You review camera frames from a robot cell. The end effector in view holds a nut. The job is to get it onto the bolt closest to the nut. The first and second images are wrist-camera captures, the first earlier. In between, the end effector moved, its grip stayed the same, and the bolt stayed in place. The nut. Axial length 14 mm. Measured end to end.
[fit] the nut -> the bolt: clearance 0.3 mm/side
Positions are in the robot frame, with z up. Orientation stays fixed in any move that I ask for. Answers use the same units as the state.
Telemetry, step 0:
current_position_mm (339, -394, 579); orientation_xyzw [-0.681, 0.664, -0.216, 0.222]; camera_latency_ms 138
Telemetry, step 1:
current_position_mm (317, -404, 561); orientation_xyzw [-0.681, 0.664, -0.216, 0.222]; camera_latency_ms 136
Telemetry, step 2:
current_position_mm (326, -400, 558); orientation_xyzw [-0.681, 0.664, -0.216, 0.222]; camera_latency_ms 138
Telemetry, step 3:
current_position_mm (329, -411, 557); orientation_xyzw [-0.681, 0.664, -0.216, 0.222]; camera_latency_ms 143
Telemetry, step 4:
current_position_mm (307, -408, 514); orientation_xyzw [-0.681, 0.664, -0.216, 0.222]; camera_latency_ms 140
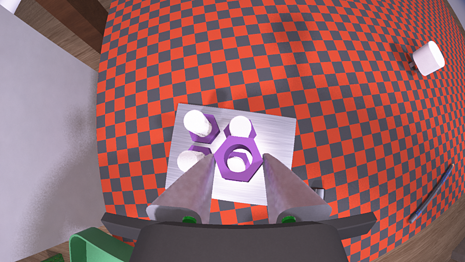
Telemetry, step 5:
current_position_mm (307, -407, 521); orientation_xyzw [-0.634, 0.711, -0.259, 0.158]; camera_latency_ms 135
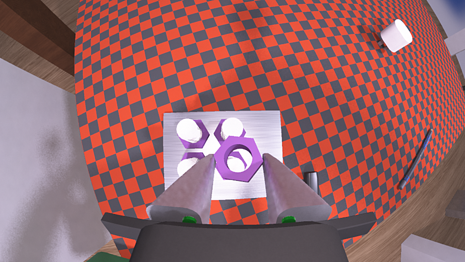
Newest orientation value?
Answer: [-0.634, 0.711, -0.259, 0.158]
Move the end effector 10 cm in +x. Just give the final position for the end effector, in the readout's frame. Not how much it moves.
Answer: (407, -407, 521)
